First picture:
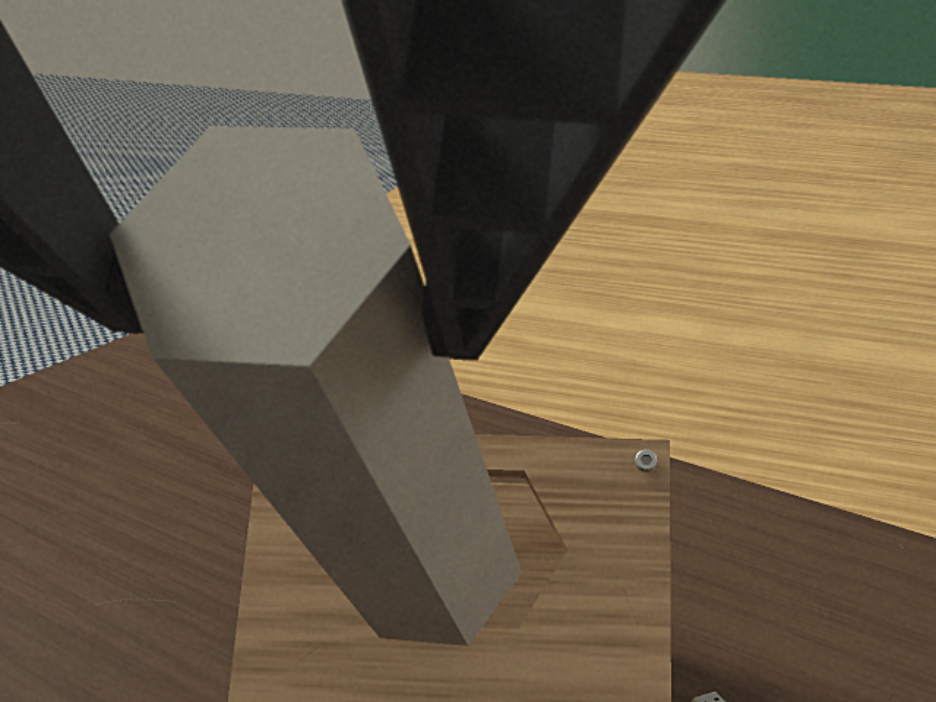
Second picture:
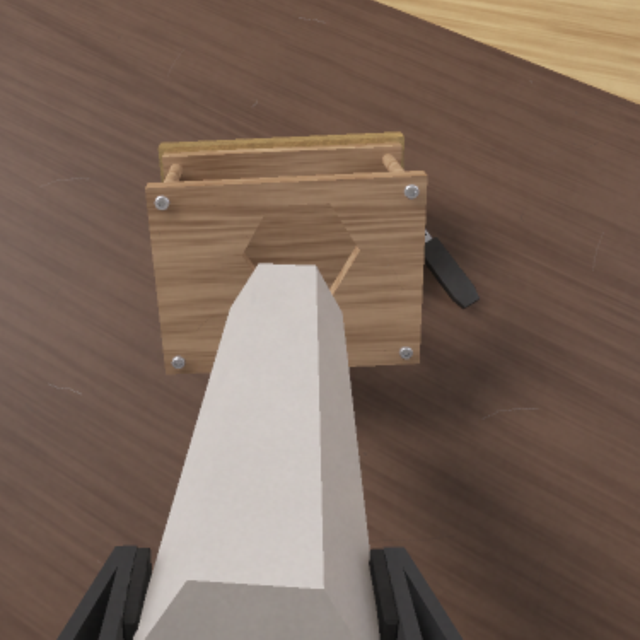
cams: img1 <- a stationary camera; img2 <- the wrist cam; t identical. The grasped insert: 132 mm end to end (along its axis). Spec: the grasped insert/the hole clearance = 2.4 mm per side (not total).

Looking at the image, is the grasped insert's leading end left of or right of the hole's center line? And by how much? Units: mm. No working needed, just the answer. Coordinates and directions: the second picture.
left, 7.4 mm

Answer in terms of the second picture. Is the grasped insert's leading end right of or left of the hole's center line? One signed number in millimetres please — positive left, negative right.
7.4

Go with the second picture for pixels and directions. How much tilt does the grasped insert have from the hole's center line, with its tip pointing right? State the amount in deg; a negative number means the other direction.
4

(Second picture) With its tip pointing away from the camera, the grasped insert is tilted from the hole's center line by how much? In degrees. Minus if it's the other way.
5

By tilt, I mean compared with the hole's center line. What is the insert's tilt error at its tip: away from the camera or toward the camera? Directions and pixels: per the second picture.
The tip is off by 5° away from the camera.

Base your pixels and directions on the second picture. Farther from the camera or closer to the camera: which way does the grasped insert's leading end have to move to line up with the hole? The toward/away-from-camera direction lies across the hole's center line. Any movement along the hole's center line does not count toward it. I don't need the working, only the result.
closer

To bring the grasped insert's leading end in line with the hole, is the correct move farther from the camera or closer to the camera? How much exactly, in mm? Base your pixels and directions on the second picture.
closer, 9.5 mm

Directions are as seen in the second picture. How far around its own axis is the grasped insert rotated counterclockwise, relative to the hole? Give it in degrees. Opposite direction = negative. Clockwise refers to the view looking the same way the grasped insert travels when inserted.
-3

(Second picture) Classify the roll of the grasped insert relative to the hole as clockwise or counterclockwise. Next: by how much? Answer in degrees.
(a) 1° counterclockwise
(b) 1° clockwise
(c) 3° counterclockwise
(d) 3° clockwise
d
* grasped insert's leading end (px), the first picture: [434, 565]
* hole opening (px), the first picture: [475, 546]
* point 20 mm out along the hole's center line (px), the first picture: [469, 525]
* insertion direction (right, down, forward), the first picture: [0.07, 0.37, 0.93]
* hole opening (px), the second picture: [300, 253]
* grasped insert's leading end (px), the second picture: [286, 310]
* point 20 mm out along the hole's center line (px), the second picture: [304, 276]
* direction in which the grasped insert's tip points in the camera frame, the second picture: [0.07, -0.28, 0.96]
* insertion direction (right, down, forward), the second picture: [-0.01, -0.35, 0.94]
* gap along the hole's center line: 24.5 mm
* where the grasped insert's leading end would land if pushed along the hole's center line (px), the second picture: [283, 279]
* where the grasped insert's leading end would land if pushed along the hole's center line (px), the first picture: [443, 588]
